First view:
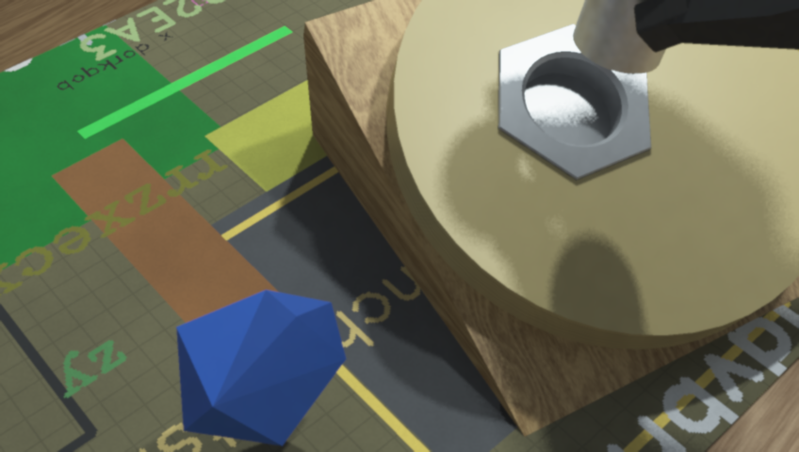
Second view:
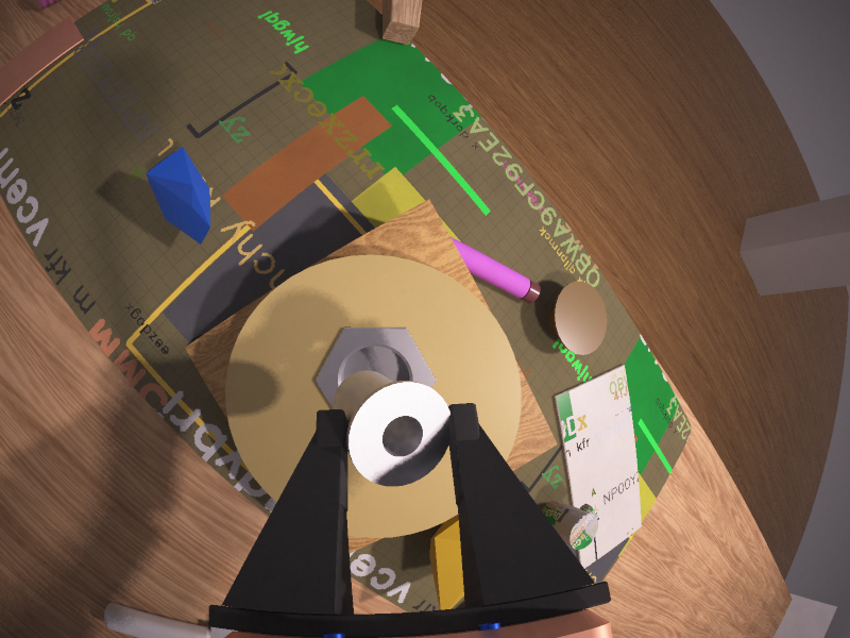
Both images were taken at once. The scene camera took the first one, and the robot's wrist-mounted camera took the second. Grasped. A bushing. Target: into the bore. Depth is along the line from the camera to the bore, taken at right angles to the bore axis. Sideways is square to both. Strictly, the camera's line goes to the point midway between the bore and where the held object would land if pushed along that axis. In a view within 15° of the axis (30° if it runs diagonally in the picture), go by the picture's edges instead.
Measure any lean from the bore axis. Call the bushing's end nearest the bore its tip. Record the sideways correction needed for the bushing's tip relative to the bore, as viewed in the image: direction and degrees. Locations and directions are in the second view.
Right, 21.7°

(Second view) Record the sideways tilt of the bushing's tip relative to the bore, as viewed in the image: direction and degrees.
Left, 21.7°

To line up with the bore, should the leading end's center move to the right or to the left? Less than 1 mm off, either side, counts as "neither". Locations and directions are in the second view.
right

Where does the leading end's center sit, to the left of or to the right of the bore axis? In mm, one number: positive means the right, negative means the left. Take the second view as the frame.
-2.6
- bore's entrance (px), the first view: (575, 97)
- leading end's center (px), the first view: (616, 46)
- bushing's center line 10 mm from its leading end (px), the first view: (630, 13)
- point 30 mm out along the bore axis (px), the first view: (614, 38)
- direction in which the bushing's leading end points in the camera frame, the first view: [-0.18, 0.70, 0.69]
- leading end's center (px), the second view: (365, 403)
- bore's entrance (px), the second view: (375, 380)
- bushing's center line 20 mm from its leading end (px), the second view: (385, 421)
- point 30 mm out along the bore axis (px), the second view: (372, 401)
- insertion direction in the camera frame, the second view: [-0.09, -0.13, 0.99]
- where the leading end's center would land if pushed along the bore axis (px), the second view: (369, 381)
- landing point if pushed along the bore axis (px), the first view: (576, 105)

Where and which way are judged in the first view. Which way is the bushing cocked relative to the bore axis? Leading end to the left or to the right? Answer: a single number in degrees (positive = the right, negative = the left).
10.2

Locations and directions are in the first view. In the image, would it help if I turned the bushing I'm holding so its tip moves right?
No

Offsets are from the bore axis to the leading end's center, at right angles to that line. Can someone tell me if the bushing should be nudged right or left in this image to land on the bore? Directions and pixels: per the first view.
It should be nudged left.

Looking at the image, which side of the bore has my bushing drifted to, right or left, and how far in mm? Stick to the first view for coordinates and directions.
Right, 1.6 mm
